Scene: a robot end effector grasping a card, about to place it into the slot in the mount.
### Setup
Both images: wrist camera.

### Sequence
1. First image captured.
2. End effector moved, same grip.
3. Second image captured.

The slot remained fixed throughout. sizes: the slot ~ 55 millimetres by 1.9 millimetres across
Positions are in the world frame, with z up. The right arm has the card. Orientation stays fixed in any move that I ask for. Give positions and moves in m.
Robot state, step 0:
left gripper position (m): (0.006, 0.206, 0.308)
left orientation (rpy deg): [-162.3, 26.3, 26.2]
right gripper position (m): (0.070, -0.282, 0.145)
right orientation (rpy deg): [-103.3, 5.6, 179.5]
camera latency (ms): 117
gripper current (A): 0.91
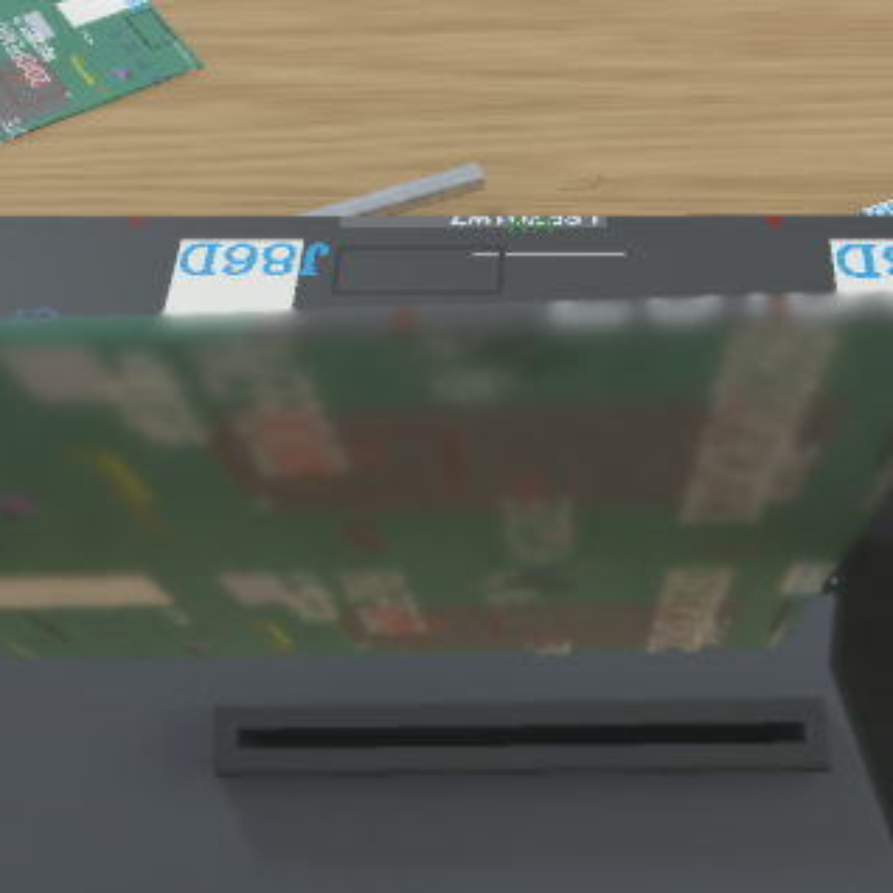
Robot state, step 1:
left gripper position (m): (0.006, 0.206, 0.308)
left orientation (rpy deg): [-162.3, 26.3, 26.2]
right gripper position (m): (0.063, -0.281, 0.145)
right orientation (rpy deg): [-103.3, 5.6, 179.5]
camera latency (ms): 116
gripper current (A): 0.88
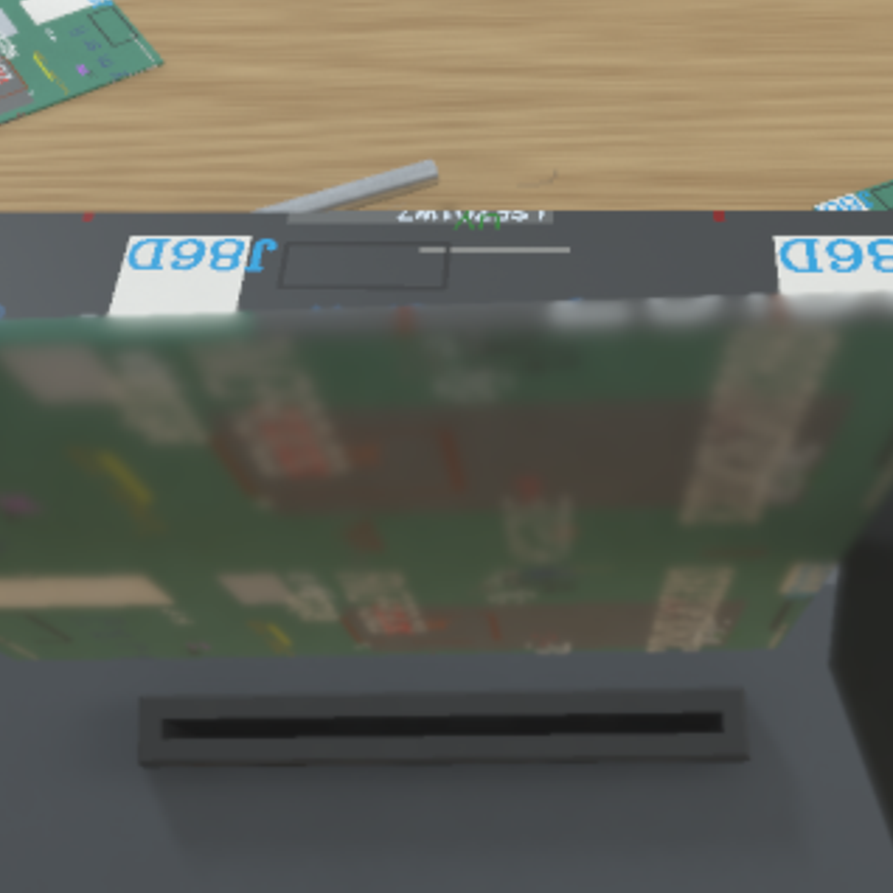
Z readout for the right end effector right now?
0.145

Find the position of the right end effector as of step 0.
(0.070, -0.282, 0.145)

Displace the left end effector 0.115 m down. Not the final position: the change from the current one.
(0.000, 0.000, -0.115)

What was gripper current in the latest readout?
0.88 A
